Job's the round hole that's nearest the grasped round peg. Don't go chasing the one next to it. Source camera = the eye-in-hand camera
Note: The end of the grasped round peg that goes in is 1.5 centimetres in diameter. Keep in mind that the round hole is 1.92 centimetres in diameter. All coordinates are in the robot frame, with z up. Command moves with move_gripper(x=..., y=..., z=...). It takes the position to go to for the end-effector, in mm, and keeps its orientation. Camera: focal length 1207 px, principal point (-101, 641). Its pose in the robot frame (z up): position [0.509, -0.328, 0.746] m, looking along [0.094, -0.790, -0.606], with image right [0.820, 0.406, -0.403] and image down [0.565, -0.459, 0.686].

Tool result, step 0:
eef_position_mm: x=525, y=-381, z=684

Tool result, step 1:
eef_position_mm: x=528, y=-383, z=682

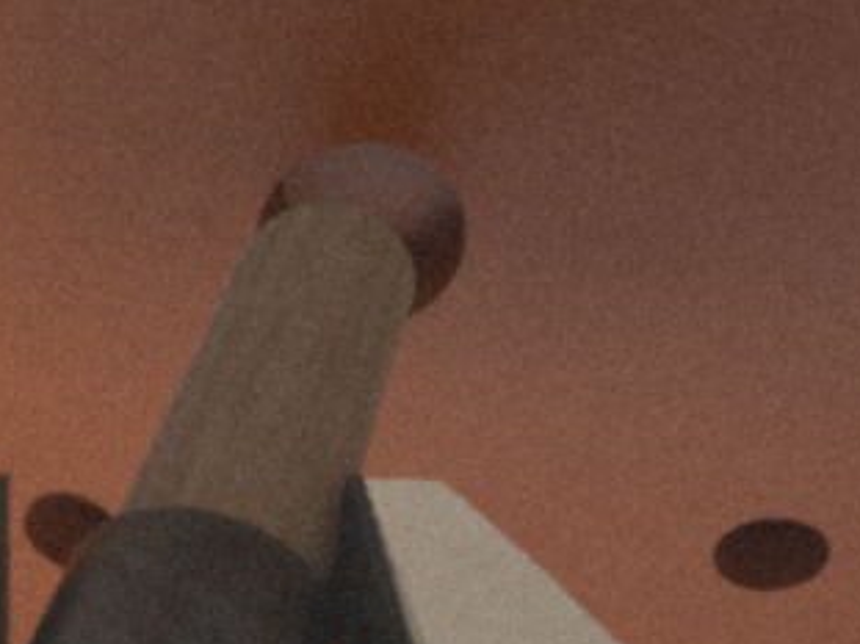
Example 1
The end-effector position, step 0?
x=525, y=-381, z=684

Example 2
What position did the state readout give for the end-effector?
x=528, y=-383, z=682

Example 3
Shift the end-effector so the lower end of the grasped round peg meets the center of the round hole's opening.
move_gripper(x=531, y=-386, z=668)
